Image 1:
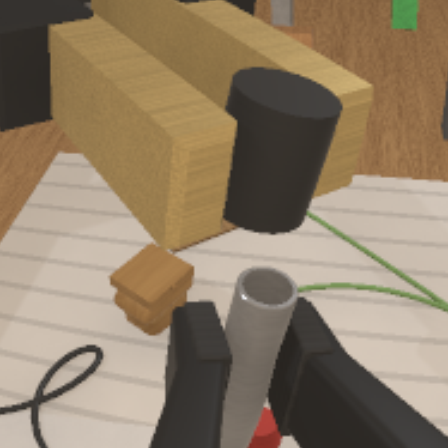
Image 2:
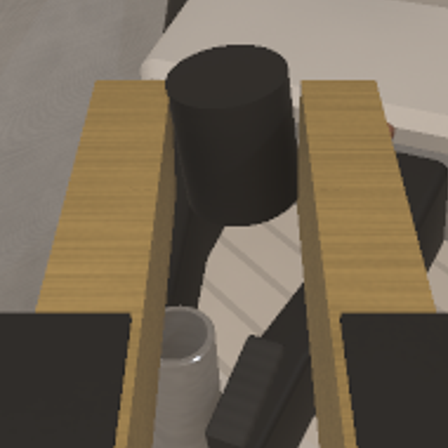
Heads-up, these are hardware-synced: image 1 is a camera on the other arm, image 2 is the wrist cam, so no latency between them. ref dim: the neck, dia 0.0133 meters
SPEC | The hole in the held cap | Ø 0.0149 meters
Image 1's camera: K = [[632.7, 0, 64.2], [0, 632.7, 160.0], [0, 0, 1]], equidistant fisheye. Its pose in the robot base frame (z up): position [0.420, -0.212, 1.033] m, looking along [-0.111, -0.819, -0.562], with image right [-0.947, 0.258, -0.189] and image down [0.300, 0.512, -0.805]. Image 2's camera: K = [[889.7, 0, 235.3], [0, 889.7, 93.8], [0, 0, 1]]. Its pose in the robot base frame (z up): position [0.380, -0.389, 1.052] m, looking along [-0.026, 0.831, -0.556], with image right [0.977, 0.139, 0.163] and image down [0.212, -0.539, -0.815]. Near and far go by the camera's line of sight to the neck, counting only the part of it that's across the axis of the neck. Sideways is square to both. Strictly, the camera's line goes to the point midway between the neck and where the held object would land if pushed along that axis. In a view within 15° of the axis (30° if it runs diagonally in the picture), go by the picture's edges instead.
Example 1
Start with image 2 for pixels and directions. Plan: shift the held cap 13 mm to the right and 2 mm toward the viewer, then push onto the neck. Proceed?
No. That move goes the wrong way. Tilt the held cap's rear end 4.3° to the right, pivoting on its leading end. Move the held cap 13 mm to the left and 2 mm toward the viewer. Then slide it straight on.
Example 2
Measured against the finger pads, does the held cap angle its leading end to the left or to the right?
right
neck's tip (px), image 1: (268, 286)
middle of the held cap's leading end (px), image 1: (255, 203)
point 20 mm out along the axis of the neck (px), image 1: (290, 207)
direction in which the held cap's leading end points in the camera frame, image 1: [-0.10, 0.85, 0.51]
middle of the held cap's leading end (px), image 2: (244, 190)
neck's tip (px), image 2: (175, 334)
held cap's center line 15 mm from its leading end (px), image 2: (231, 108)
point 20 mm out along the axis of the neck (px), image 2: (163, 243)
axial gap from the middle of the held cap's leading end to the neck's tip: 27 mm
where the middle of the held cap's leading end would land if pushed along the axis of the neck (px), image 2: (252, 315)
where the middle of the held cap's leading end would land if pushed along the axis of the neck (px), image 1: (226, 317)
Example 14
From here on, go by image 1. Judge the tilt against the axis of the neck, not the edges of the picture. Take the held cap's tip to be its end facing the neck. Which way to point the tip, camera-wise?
Away from the camera.
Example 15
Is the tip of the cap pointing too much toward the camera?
Yes
